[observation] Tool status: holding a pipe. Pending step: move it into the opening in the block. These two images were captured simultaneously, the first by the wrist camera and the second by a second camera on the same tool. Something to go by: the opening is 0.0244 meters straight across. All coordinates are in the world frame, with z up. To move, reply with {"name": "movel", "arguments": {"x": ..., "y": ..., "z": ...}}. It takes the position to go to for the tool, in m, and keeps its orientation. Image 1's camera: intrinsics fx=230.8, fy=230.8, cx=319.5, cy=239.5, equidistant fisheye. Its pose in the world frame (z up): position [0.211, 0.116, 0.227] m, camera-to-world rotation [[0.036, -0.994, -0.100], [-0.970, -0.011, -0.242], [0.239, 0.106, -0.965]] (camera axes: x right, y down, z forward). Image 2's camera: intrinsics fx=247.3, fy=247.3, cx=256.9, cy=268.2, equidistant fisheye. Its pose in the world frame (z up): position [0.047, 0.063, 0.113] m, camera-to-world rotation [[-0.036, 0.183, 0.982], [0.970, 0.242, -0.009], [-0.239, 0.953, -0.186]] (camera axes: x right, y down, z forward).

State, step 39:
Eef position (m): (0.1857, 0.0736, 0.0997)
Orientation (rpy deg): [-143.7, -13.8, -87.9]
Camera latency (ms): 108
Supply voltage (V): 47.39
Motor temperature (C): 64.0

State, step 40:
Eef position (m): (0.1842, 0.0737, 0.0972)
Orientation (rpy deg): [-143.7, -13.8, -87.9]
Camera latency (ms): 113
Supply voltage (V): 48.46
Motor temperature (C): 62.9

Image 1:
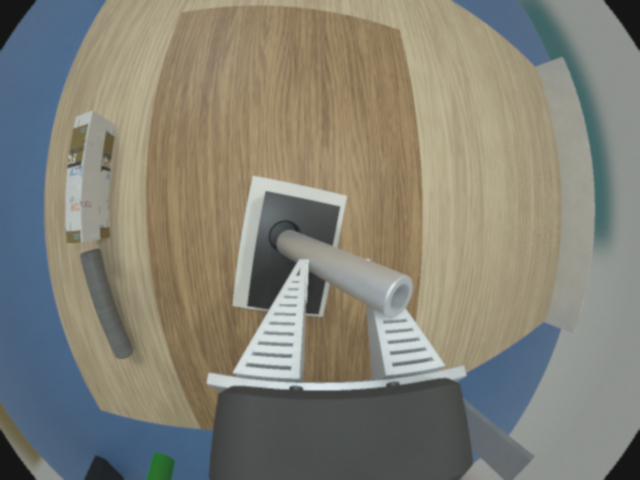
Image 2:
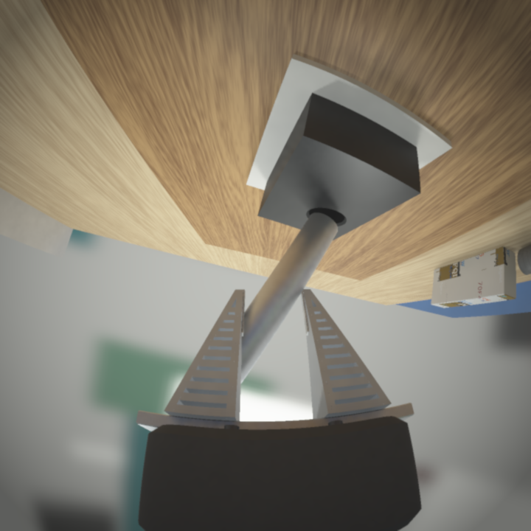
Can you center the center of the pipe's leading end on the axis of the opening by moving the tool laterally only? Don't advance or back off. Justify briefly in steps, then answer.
Now at (0.1842, 0.0737, 0.0972)
Move by (0.0038, 0.0020, 0.0000)
x: 0.1842 + 0.0038 = 0.1880
y: 0.0737 + 0.0020 = 0.0757
z: 0.0972 + 0.0000 = 0.0972
=> {"name": "movel", "arguments": {"x": 0.1880, "y": 0.0757, "z": 0.0972}}

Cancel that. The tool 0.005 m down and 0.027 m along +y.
{"name": "movel", "arguments": {"x": 0.1842, "y": 0.1007, "z": 0.0922}}
